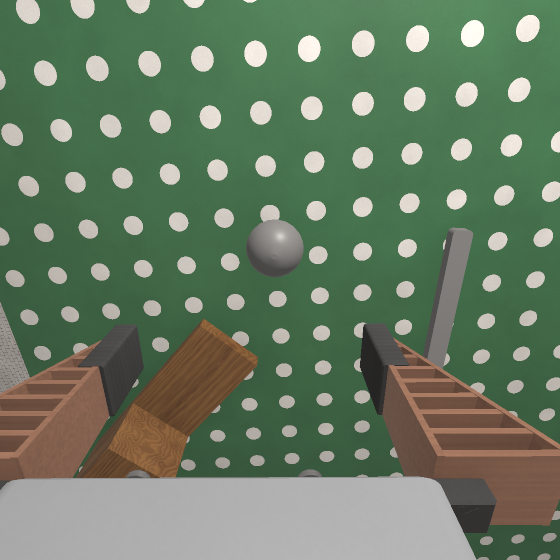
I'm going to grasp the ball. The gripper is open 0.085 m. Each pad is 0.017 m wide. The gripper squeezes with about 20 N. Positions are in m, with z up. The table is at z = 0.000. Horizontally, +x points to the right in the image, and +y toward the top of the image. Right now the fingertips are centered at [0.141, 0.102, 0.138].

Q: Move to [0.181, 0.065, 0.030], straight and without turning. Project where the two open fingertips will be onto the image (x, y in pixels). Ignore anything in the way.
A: [260, 311] and [379, 310]

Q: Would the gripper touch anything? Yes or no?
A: No

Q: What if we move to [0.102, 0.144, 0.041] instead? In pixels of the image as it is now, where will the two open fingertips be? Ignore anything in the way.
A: [127, 201] and [268, 200]

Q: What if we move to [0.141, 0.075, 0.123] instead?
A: [161, 380] and [349, 379]

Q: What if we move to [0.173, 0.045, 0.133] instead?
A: [234, 450] and [420, 449]

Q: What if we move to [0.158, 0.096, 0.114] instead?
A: [199, 331] and [385, 330]

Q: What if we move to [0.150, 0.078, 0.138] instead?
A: [171, 397] and [378, 397]

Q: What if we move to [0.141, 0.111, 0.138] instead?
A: [137, 326] and [363, 325]

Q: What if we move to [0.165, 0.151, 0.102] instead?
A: [213, 205] and [408, 204]

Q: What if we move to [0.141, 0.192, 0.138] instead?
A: [98, 84] and [385, 83]
